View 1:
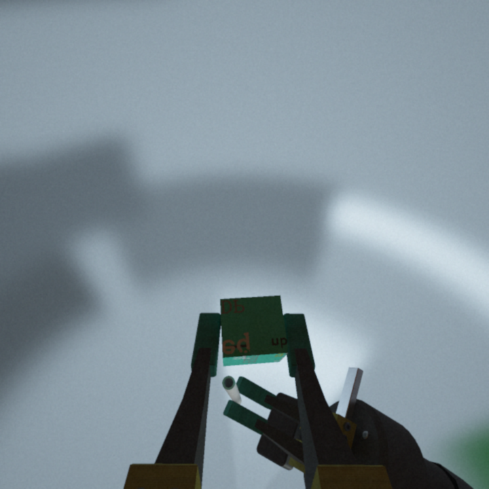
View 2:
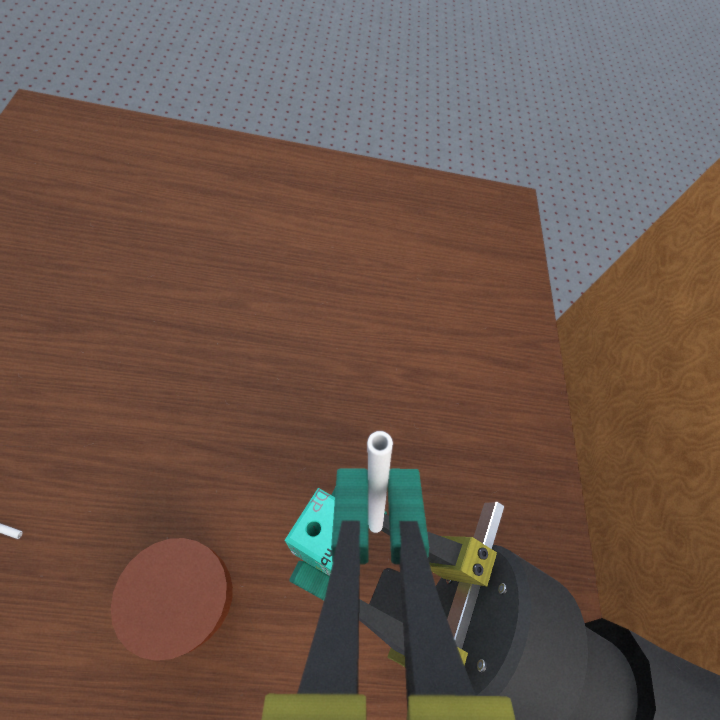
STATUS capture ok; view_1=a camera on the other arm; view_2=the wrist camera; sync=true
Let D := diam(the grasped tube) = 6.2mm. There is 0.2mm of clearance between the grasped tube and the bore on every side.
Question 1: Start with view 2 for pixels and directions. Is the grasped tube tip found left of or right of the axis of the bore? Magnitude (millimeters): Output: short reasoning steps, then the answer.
Tip at (375, 525), bore at (313, 528)
Gap along the axis ≈ 0.4 mm
Pushed straight in, it lands at (375, 525)
Its miss has a component of 61.8 px right
Scale that way ≈ 2.28 px/mm
Offset = 61.8 / 2.28 = 27.1 mm
=> Right, 27.1 mm
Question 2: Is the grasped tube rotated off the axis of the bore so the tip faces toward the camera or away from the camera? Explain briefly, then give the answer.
If it were straight, the grasped tube would be seen about 15° from end-on
It's seen about 11° from end-on
Its back end leans 15 - 11 = 4° toward the camera, so its tip points away from the camera
=> Away
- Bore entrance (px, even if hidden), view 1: (255, 330)
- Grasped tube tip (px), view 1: (228, 382)
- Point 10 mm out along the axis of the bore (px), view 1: (253, 335)
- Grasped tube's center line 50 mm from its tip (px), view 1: (234, 393)
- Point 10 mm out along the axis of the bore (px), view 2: (311, 521)
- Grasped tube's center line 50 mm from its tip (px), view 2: (377, 496)
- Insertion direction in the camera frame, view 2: [0.02, 0.58, 0.82]
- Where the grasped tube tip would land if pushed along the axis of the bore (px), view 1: (228, 382)
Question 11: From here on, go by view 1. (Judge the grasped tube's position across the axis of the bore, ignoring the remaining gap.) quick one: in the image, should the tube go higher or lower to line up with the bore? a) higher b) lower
a
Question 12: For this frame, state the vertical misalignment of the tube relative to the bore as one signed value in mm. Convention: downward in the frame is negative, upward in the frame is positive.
-24.3 mm
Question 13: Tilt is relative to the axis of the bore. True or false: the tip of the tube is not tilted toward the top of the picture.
False
